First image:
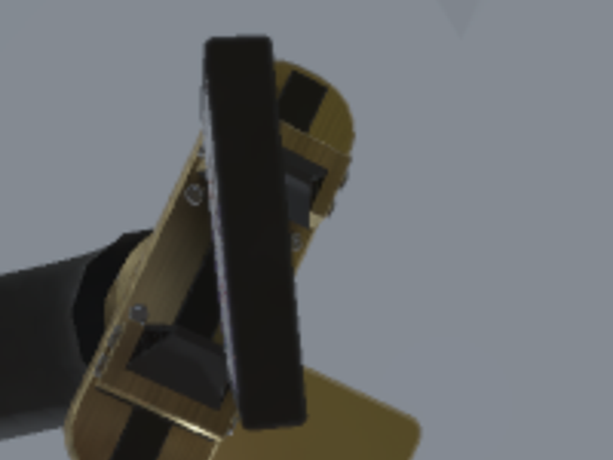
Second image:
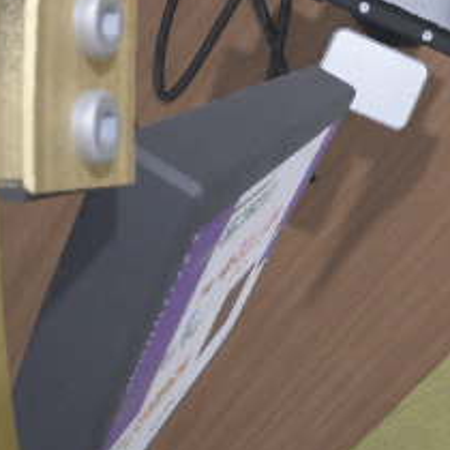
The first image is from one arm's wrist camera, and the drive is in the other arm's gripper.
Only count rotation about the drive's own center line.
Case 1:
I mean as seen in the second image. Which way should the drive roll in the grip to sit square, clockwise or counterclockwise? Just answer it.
Counterclockwise
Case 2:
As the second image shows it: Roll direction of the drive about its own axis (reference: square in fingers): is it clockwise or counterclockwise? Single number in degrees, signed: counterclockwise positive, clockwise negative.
-30
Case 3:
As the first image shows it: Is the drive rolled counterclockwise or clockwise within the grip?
Counterclockwise
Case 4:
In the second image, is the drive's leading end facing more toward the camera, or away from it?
Away
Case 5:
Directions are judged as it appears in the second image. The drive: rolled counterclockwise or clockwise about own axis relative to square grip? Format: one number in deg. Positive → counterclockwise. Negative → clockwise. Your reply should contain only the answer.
-30
